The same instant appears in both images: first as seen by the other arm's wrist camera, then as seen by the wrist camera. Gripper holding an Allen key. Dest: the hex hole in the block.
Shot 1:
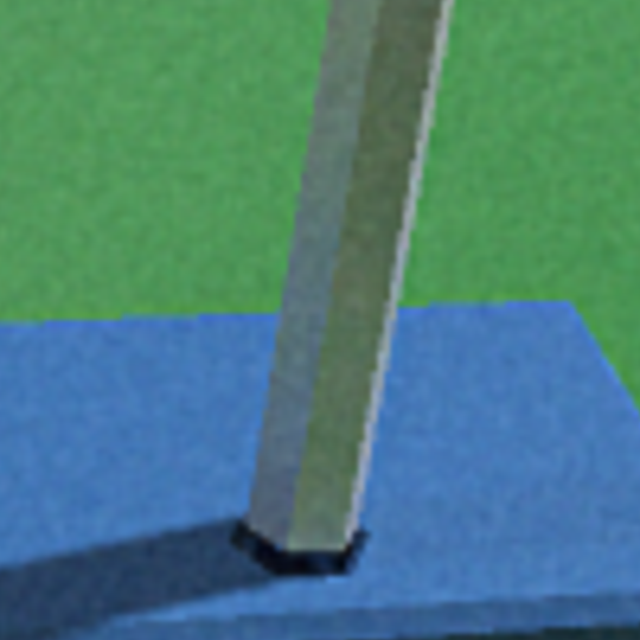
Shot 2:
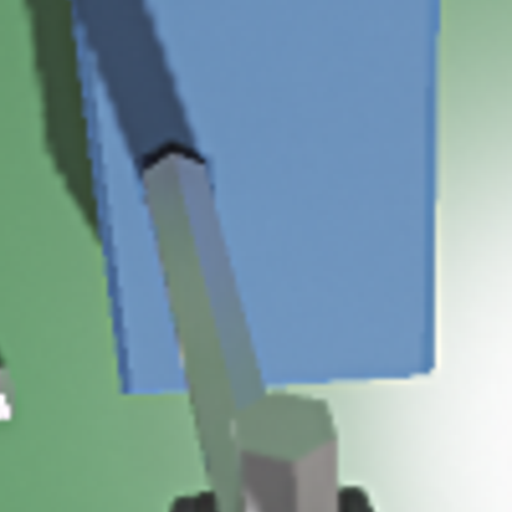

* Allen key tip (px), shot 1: (300, 531)
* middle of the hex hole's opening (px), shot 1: (299, 538)
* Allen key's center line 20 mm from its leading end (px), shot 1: (341, 293)
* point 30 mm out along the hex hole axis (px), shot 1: (347, 200)
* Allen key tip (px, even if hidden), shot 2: (174, 181)
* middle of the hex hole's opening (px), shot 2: (174, 178)
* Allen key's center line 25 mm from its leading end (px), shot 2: (202, 296)
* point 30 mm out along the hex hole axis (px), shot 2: (173, 305)
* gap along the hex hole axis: 0.7 mm
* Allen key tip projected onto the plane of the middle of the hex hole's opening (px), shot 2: (174, 178)
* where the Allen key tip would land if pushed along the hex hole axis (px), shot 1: (299, 538)

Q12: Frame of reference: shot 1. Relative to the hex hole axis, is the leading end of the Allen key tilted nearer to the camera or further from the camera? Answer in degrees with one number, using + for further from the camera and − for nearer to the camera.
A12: -9

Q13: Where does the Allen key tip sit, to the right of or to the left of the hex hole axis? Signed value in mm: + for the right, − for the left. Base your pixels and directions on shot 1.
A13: 0.0

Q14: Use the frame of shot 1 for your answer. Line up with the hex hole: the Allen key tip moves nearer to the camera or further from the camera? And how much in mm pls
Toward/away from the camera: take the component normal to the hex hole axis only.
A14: 0.0 mm

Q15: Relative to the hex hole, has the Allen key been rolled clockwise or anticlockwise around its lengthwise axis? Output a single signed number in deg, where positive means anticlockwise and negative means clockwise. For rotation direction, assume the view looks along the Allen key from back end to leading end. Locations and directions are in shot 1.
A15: 0

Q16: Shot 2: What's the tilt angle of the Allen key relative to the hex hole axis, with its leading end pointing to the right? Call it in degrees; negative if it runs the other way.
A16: -8

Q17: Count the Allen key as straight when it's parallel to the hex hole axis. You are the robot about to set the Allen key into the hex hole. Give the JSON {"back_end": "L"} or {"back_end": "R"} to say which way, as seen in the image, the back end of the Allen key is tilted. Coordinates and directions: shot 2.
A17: {"back_end": "R"}
